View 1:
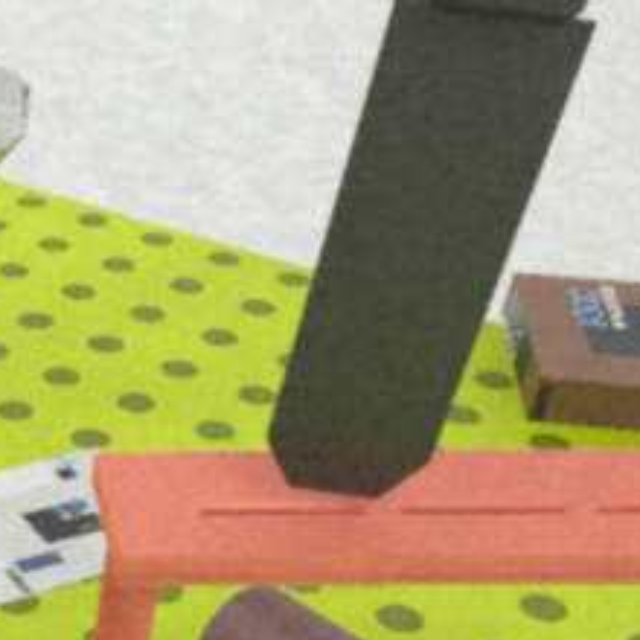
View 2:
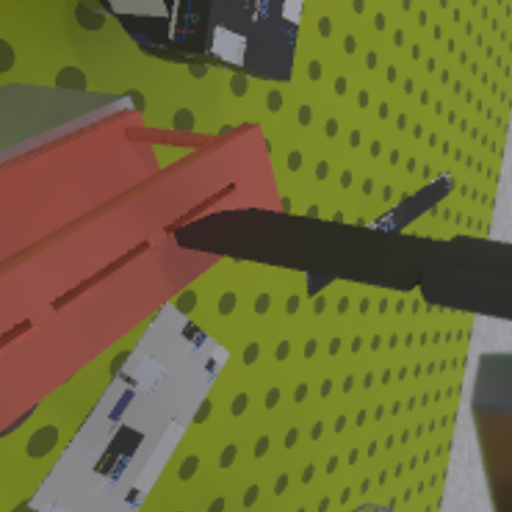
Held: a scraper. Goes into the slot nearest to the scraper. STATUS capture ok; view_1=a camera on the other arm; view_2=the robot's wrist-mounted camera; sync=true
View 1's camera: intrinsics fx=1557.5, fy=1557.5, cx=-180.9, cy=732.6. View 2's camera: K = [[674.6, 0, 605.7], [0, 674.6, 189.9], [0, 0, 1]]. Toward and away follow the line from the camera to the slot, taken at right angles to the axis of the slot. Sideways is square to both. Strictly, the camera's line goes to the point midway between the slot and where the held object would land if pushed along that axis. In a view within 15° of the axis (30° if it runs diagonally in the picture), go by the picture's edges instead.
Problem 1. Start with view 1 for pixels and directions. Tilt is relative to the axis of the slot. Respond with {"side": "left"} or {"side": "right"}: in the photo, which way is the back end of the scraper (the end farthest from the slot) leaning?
{"side": "right"}
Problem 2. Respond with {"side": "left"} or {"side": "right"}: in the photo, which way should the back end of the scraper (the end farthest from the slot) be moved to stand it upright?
{"side": "left"}
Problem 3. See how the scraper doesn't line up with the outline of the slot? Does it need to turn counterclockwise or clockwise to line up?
counterclockwise
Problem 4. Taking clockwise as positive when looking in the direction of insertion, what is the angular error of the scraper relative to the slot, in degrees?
9°
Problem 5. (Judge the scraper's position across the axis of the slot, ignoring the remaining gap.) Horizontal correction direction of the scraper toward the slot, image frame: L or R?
L
